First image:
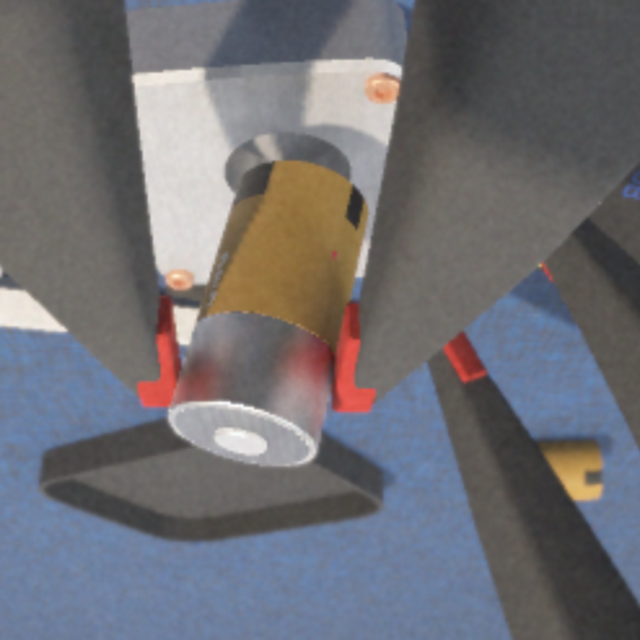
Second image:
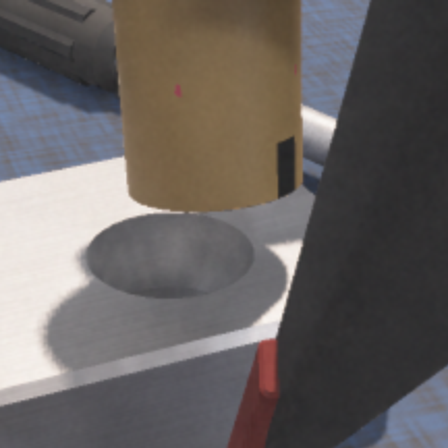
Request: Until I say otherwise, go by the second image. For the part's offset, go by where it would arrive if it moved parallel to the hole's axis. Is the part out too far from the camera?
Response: No
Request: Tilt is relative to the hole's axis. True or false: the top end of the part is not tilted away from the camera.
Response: False
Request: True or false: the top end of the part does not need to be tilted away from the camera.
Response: True
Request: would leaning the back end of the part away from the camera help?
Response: no
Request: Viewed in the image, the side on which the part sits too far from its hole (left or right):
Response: Right
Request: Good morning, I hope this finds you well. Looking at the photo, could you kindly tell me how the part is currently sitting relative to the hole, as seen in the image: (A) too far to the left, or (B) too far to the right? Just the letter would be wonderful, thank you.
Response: B
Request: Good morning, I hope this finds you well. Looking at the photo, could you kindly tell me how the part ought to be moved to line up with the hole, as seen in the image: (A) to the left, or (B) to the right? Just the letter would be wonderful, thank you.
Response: A
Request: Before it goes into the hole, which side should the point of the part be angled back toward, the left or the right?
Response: It should be angled back toward the left.
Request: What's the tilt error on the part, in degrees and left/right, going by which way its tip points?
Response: 4° right
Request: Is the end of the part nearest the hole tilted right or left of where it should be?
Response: right
